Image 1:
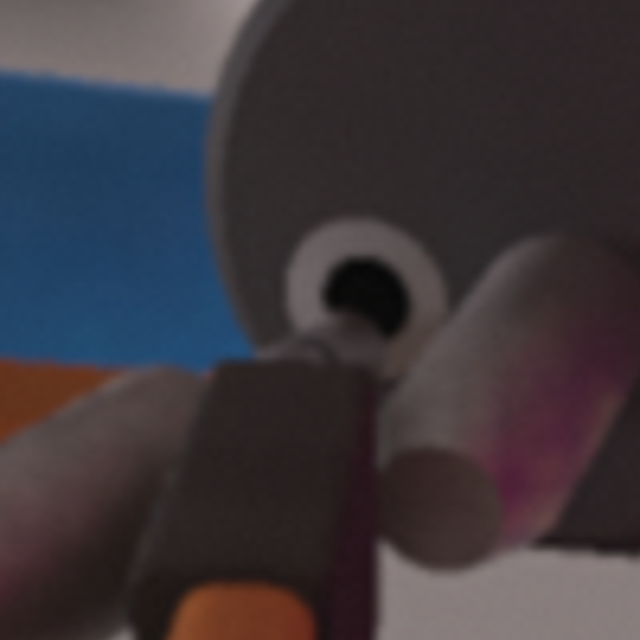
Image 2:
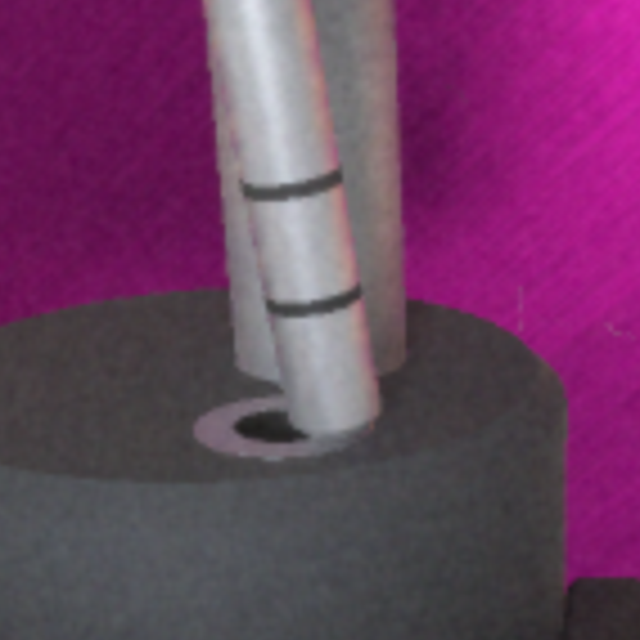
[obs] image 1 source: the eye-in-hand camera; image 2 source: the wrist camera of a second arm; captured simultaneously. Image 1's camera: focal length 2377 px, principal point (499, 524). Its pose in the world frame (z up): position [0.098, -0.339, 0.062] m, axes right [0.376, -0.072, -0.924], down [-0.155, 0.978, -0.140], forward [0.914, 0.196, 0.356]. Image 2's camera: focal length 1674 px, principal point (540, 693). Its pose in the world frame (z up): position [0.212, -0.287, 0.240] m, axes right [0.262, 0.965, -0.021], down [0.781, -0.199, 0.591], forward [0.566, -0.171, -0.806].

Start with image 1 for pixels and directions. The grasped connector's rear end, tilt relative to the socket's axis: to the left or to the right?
Left
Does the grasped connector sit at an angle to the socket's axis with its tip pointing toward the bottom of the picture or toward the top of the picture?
Down
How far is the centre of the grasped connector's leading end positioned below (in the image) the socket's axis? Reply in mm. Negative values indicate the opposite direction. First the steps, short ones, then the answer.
Tip at (351, 349), socket at (366, 299)
Gap along the axis ≈ 0.4 mm
Pushed straight in, it lands at (353, 347)
Its miss has a component of 49.4 px toward the bottom of the picture
Scale that way ≈ 12.55 px/mm
Offset = 49.4 / 12.55 = 3.9 mm
So: 3.9
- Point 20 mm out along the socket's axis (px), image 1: (273, 401)
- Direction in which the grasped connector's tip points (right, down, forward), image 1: [0.32, -0.31, 0.90]
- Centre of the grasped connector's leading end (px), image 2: (338, 426)
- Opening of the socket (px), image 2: (284, 425)
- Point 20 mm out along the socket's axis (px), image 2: (262, 127)
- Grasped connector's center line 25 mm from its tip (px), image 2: (266, 46)
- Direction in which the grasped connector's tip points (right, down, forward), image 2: [0.11, 0.84, 0.53]
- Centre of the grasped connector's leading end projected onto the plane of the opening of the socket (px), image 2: (338, 432)
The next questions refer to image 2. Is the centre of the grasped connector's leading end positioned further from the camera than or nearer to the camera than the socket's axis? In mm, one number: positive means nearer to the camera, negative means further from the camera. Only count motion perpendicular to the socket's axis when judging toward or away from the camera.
1.9
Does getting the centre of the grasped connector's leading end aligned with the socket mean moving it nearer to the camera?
No
